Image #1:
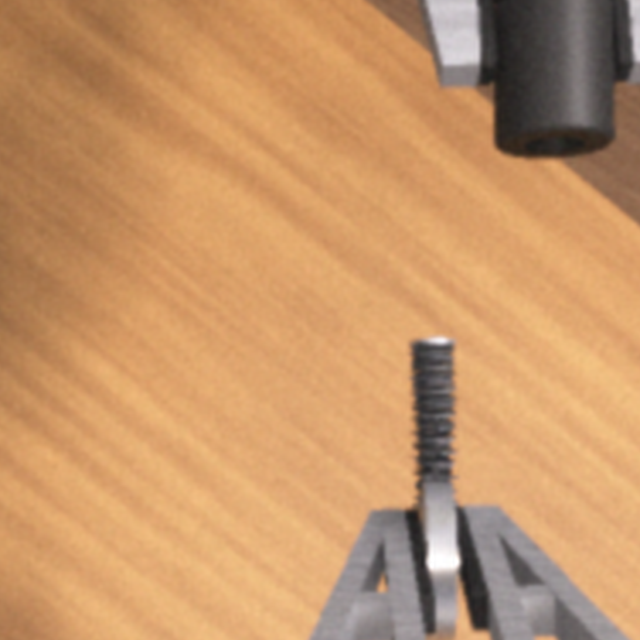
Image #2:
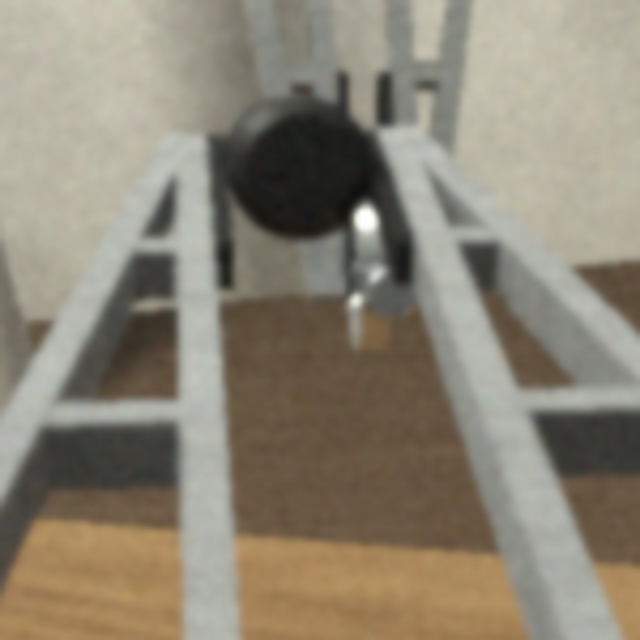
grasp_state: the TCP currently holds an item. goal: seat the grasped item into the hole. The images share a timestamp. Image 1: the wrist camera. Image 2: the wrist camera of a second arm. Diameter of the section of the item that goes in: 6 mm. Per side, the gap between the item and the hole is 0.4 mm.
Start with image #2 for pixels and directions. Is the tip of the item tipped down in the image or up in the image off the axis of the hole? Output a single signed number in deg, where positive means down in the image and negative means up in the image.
0

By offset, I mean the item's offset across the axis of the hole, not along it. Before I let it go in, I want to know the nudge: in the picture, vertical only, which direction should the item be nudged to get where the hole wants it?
Up

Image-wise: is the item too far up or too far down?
Too far down

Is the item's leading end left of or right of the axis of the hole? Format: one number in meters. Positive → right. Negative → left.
+0.013
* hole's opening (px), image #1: [554, 145]
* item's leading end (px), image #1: [432, 340]
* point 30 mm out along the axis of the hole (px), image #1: [559, 416]
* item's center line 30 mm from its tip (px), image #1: [437, 588]
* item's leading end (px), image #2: [392, 294]
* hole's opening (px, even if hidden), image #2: [286, 160]
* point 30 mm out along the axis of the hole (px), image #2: [272, 152]
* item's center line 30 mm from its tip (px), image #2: [365, 269]
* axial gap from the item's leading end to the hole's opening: 0.019 m
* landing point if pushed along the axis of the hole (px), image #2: [413, 314]
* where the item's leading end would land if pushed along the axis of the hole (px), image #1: [429, 181]
